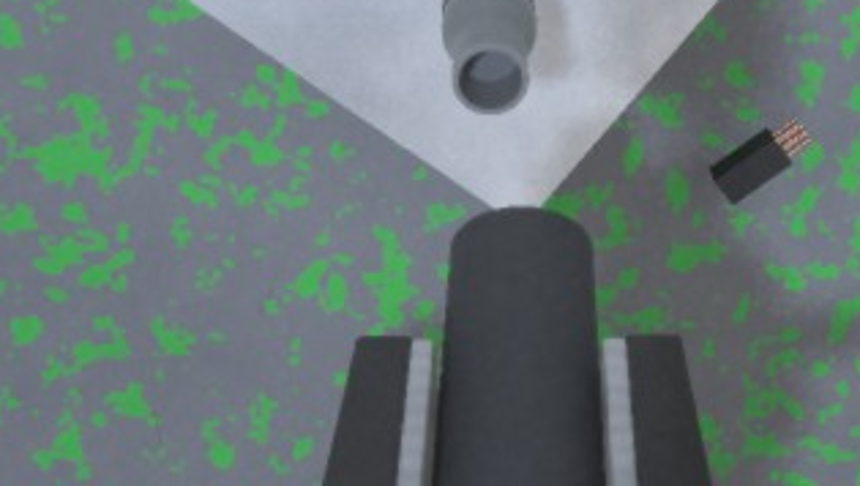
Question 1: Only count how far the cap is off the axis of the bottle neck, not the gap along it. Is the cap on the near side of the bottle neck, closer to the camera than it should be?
No
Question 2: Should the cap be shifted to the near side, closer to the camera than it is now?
Yes
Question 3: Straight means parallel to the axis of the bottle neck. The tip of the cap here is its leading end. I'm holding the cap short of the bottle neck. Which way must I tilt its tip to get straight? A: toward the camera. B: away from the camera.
B
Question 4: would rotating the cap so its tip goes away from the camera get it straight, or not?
yes
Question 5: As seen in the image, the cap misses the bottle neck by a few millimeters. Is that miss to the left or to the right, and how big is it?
To the right, 3.1 mm
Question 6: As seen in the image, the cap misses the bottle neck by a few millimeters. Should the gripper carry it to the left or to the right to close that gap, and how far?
To the left, 3.1 mm
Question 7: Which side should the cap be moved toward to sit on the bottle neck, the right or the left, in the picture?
left
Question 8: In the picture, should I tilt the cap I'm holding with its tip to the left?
Yes
